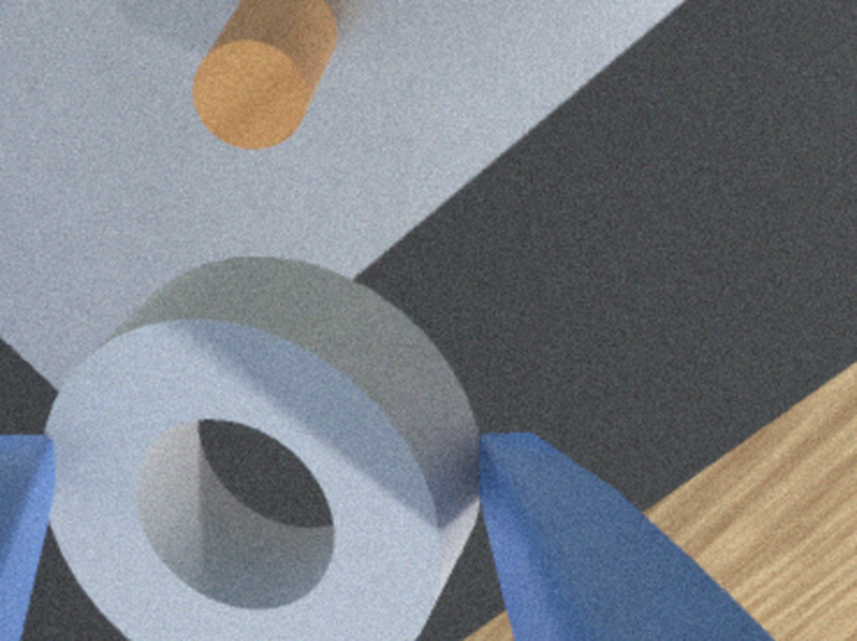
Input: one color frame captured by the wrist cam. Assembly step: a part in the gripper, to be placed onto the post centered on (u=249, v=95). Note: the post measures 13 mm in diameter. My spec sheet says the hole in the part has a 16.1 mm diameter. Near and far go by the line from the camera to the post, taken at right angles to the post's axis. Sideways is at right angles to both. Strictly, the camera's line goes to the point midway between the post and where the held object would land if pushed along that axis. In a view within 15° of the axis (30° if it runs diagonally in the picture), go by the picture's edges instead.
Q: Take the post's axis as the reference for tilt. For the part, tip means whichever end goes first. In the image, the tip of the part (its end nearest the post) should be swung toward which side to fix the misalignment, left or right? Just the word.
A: left
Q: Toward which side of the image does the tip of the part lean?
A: Right
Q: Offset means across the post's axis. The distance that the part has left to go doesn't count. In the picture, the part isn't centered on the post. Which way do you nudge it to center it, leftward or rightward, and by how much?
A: Leftward, 16 mm
